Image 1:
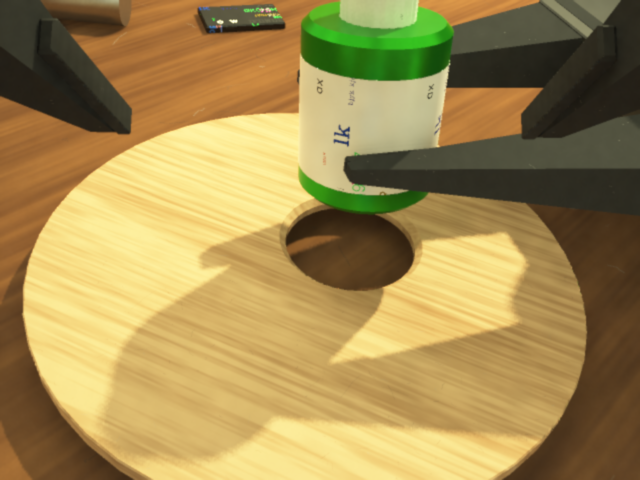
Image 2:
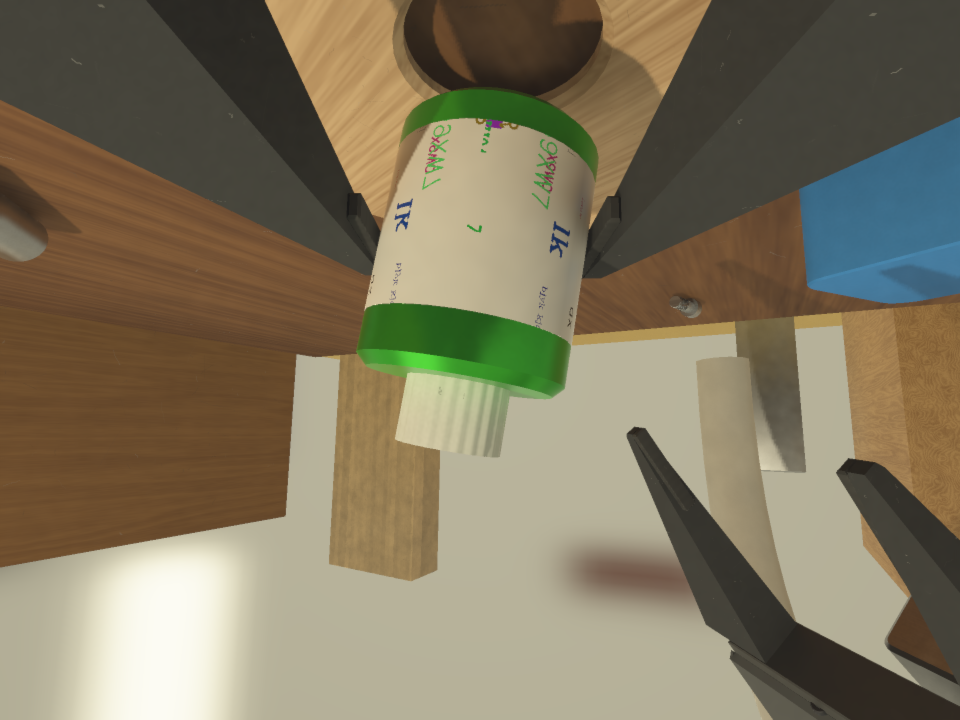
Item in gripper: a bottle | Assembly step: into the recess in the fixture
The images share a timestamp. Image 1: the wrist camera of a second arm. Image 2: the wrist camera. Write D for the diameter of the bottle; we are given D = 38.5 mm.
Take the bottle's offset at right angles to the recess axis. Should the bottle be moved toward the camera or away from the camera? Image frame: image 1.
toward the camera

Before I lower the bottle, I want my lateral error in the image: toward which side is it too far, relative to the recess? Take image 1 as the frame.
The right.

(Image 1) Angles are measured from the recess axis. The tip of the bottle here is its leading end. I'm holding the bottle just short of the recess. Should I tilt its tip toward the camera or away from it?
Away from the camera.

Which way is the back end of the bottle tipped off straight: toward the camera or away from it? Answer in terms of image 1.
The back end is tipped away from the camera.

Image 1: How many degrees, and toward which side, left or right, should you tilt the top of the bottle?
4 degrees, right

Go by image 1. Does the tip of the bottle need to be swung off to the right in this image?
No.

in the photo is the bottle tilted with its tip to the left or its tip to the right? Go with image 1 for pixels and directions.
right
